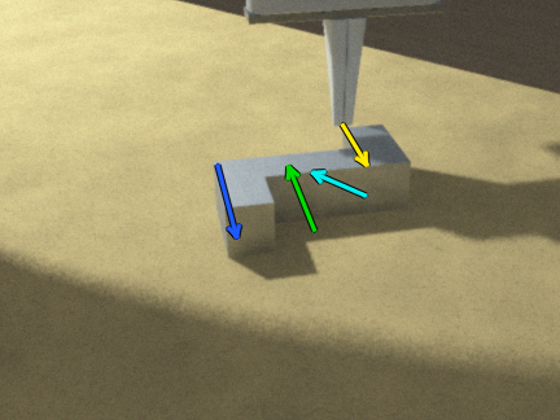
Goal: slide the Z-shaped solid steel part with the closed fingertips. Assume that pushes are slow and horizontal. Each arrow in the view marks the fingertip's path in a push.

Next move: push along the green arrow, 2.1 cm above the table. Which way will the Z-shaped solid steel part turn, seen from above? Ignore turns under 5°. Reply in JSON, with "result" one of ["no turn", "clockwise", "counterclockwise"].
{"result": "clockwise"}
